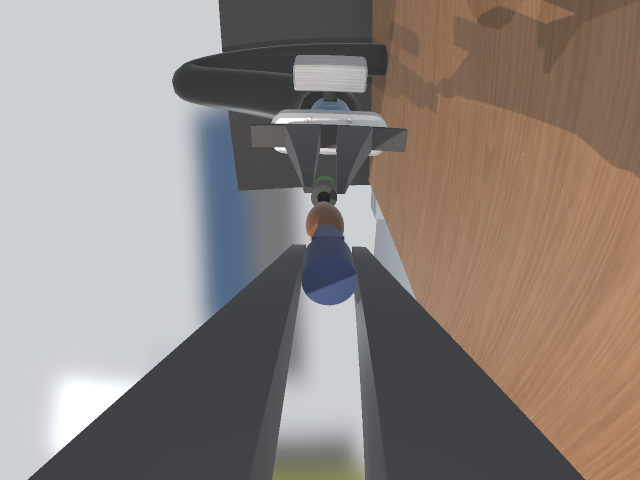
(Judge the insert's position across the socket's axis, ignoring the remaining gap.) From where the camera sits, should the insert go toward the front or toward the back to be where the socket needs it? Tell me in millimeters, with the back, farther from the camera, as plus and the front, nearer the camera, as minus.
-1.7 mm

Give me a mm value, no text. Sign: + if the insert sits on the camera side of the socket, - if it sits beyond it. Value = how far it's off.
-1.7

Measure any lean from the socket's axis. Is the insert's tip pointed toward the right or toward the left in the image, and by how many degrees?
Toward the left, 3°
